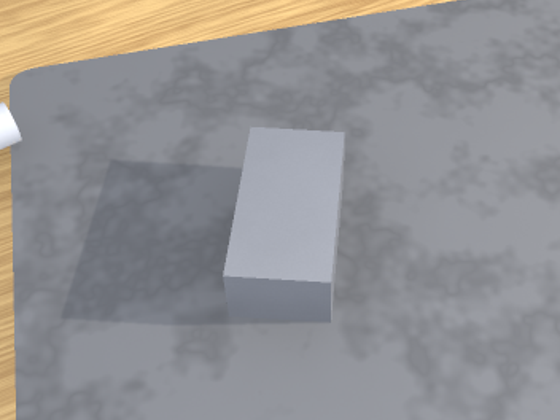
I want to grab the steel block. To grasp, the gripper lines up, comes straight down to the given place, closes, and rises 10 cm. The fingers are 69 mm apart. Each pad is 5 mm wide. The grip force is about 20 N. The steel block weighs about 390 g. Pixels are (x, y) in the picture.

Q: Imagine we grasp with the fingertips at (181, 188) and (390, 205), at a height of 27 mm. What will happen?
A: The fingers miss it, and close on air.
